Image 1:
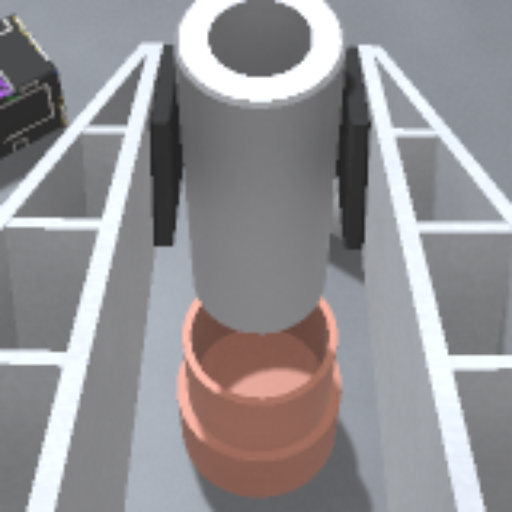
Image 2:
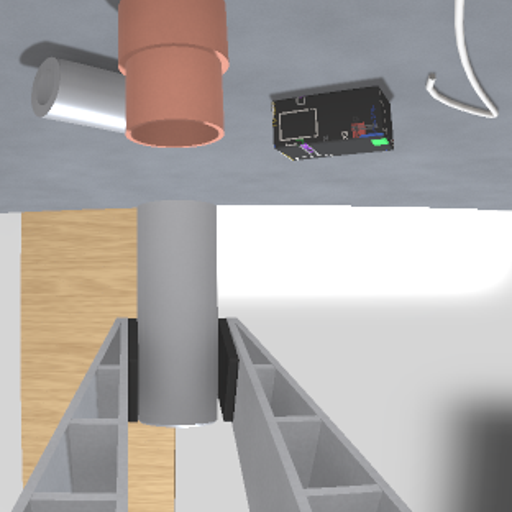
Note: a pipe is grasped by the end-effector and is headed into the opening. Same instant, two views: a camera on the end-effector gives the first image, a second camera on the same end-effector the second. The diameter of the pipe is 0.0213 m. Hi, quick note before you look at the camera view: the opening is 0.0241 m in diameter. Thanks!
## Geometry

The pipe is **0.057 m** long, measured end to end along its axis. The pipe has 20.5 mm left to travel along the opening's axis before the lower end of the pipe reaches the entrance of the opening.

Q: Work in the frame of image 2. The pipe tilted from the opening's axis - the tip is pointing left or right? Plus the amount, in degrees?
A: 0°
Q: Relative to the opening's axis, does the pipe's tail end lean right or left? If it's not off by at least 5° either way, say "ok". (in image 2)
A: ok
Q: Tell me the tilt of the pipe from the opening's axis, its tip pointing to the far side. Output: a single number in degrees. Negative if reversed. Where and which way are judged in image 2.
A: 0
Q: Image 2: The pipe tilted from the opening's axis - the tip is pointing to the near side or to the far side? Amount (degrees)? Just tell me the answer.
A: 0°
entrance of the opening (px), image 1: (260, 335)
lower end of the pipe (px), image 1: (259, 275)
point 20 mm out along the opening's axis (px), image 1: (260, 276)
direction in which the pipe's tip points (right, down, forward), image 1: [0.00, 0.61, 0.79]
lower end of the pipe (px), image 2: (176, 207)
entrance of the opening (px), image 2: (174, 134)
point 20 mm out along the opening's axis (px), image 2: (175, 206)
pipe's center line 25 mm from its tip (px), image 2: (177, 301)
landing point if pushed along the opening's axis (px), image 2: (175, 134)
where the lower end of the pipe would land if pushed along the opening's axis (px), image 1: (258, 334)
